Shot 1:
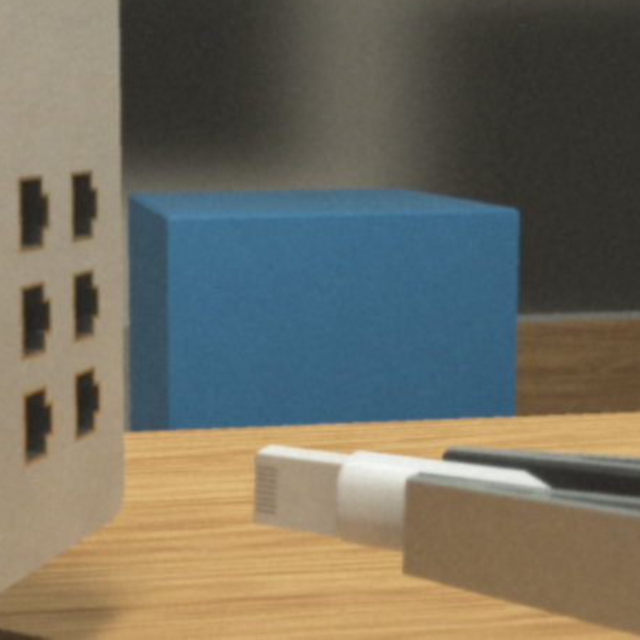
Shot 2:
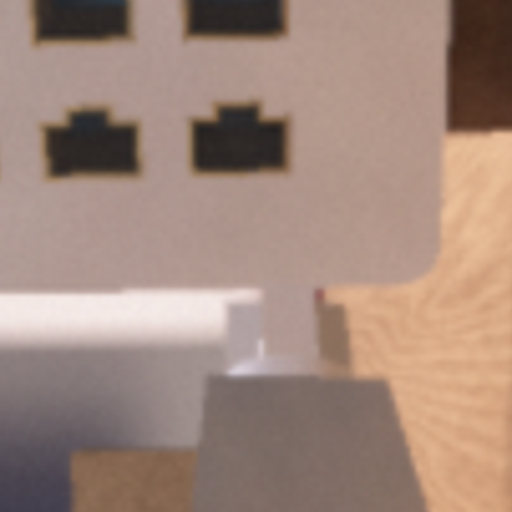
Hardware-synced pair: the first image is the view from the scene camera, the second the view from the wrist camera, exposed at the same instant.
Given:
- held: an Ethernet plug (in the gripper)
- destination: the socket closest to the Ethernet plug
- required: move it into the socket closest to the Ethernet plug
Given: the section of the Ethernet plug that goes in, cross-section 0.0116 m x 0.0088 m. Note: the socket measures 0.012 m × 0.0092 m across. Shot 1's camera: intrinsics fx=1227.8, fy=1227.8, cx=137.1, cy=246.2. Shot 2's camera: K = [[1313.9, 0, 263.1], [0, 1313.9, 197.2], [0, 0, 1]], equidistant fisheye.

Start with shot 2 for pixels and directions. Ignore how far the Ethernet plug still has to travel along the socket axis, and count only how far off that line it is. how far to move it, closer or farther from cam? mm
closer, 1.5 mm
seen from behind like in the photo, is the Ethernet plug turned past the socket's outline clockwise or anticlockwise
clockwise
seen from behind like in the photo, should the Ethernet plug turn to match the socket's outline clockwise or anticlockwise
anticlockwise
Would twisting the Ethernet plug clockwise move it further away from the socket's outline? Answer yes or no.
Yes
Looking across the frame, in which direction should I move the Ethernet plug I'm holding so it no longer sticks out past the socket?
To the left.
